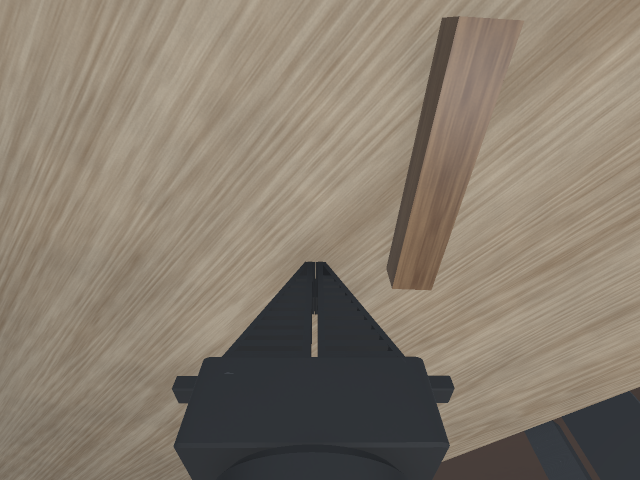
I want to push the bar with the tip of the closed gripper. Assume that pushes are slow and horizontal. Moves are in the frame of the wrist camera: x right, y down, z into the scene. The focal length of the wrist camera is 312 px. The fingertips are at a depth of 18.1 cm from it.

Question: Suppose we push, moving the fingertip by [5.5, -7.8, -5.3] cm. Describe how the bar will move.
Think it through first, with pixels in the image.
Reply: The push goes from [315, 270] to [447, 93].
In the image, it goes mostly up.
The center of mass is at [435, 179].
The push's line passes left of the center of mass.
Pushing up, left of the center of mass, turns it clockwise.
Answer: It slides, and turns clockwise by about 10° (seen from above).
